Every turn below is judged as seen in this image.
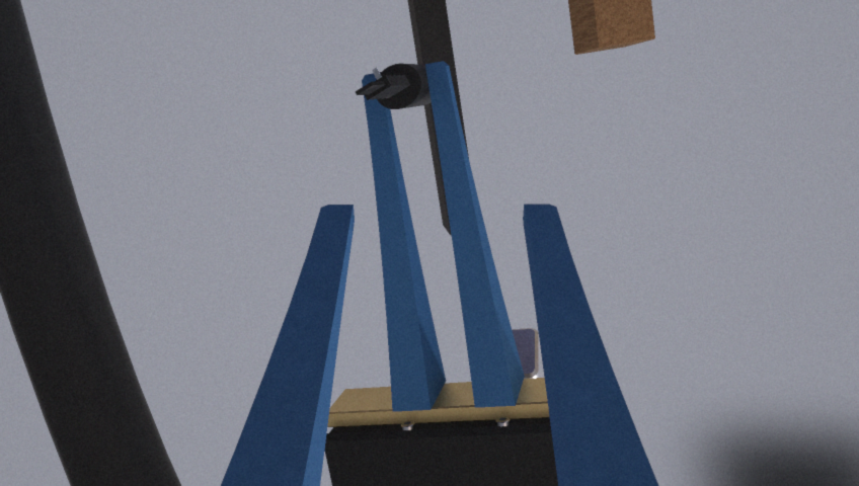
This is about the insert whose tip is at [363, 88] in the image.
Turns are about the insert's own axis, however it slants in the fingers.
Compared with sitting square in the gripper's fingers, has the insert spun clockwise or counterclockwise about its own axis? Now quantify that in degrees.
counterclockwise, 20 degrees
